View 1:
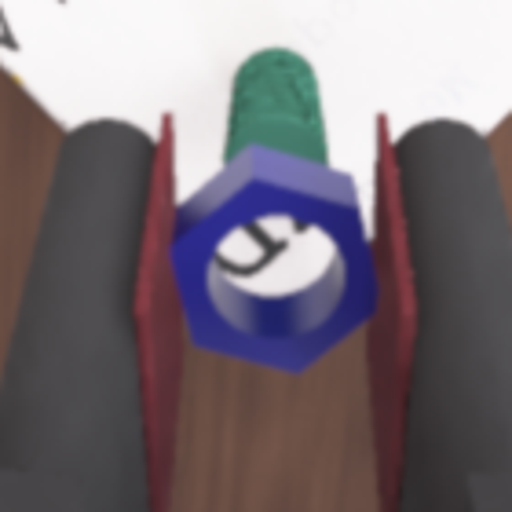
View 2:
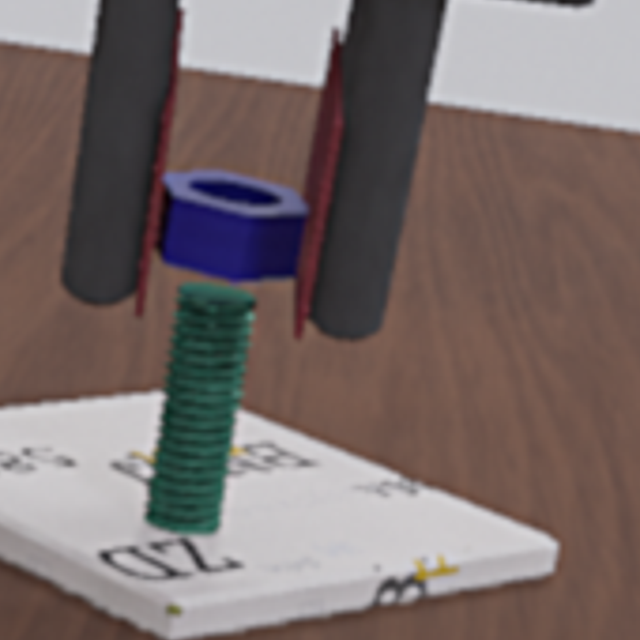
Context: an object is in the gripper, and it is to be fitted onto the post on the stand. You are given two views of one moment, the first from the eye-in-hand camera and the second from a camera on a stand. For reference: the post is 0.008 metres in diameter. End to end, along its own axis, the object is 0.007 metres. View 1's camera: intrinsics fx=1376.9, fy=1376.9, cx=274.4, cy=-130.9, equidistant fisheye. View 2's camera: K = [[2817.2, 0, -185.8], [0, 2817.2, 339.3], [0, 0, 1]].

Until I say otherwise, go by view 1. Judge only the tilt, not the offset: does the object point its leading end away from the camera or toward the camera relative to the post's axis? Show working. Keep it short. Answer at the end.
If it were straight, the object would be seen about 20° from end-on
It's seen about 24° from end-on
Its back end leans 24 - 20 = 4° away from the camera, so its leading end points toward the camera
=> toward

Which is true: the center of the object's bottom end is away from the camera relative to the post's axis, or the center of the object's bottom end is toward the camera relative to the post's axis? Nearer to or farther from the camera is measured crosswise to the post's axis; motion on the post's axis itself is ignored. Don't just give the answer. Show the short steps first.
View 1: leading end at (272, 238), post at (275, 166)
View 2: leading end at (221, 262), post at (217, 292)
Let g be the gap along the axis, d the offset away from view 1's camera, and s the offset to the right in view 1
s ≈ -0.2 mm
In view 1 it looks 5.1 mm out along the axis: 0.3 g + 0.96 d = 5.1
In view 2 it looks 2.8 mm out along the axis: 0.98 g - 0.22 d + 0.01 s = 2.8
Solving: g = 3.8 mm, d = 4.1 mm
=> away

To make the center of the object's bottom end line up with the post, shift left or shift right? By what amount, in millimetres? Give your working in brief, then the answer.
Leading end at (272, 238), post at (275, 166)
Gap along the axis ≈ 3.8 mm
Pushed straight on, it lands at (272, 220)
Its miss has a component of 2.9 px left
Scale that way ≈ 13.84 px/mm
Offset = 2.9 / 13.84 = 0.2 mm
=> 0.2 mm right
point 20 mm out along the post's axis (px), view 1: (276, 267)
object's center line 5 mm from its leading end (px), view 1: (275, 267)
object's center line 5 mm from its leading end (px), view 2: (231, 210)
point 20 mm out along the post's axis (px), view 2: (249, 85)
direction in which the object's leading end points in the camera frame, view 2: [-0.14, 0.94, 0.31]
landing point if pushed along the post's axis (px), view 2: (215, 301)
